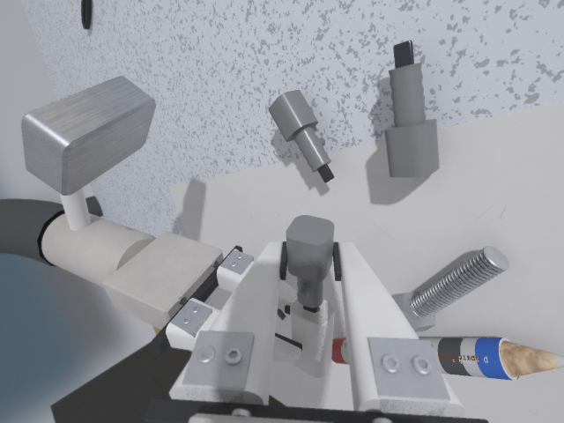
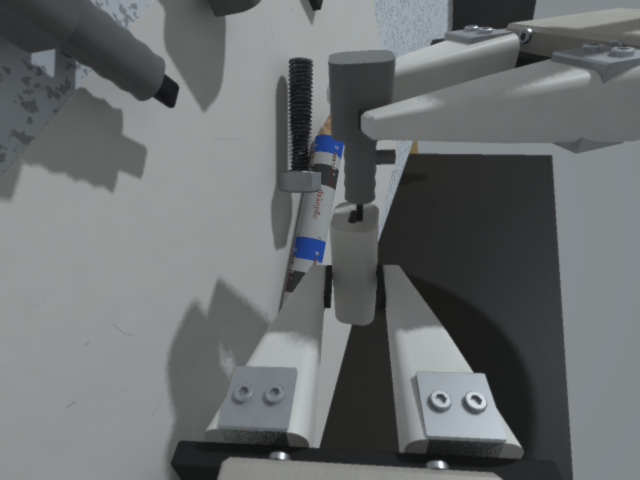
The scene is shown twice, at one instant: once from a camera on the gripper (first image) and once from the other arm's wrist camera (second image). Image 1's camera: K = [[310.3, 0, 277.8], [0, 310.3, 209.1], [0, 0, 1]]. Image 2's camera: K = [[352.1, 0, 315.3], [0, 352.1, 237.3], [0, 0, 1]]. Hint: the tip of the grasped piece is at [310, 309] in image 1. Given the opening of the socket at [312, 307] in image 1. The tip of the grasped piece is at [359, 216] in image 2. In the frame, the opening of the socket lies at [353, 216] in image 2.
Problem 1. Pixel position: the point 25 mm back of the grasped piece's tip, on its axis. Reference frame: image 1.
[310, 276]

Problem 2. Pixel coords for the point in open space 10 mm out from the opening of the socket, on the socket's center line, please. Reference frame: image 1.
[312, 294]

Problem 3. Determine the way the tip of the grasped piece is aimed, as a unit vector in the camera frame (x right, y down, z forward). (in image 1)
[0.06, 0.82, 0.57]

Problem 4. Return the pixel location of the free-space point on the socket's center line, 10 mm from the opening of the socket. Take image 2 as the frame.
[353, 193]

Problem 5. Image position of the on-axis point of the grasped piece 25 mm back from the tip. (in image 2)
[360, 152]

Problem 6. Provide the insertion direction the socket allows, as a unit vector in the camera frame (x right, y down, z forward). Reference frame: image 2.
[0.08, 0.80, 0.60]

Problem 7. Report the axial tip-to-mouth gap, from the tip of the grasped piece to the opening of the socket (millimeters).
0

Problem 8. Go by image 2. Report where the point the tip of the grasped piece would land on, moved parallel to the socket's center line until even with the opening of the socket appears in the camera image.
[359, 216]

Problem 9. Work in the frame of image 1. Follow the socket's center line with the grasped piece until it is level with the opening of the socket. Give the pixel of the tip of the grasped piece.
[310, 310]

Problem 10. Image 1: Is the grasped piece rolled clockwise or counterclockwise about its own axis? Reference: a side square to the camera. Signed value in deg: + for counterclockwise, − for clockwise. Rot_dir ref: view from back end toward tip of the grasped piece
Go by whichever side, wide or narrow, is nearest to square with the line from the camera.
-19.9

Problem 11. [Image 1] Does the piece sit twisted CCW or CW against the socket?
It sits twisted 8.4° CCW.

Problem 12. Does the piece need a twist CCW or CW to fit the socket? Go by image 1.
It needs an 8.4° twist CW.

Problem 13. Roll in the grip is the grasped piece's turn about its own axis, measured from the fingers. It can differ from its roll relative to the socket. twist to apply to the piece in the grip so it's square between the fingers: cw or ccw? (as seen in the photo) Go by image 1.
ccw

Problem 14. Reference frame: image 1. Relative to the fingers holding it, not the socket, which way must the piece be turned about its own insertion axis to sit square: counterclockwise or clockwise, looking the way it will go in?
Counterclockwise

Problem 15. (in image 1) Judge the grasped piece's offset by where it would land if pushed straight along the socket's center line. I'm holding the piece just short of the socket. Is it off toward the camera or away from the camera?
It's off toward the camera.

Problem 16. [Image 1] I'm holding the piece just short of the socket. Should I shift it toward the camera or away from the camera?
I should shift it away from the camera.

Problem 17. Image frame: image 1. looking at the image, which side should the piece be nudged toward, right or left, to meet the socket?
right

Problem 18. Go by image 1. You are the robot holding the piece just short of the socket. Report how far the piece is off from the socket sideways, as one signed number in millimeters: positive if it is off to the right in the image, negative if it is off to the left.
-1 mm
